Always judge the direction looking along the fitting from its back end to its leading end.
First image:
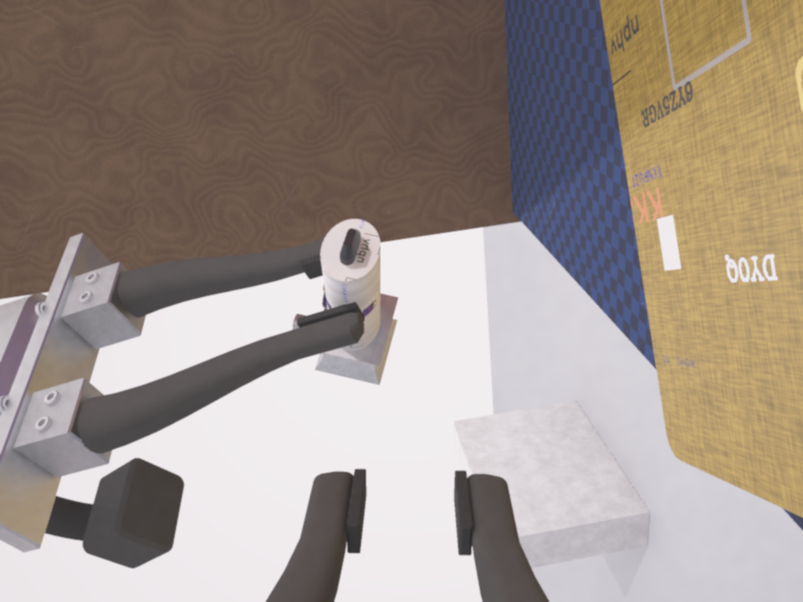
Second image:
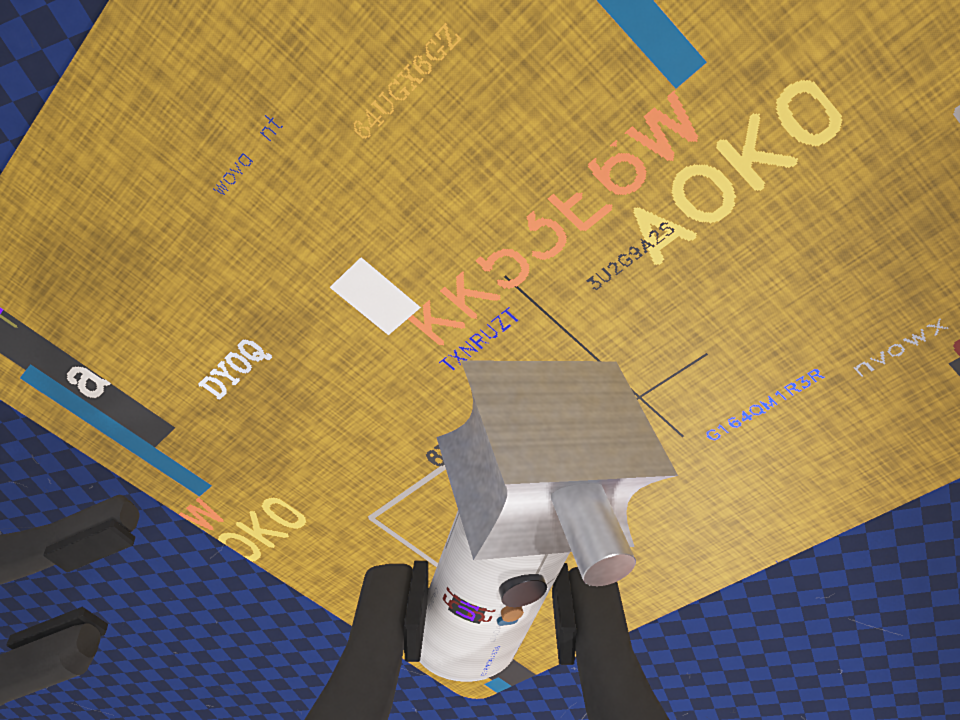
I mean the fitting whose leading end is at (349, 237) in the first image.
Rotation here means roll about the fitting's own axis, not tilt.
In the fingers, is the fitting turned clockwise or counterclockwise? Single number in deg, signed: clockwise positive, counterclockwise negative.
-16.7
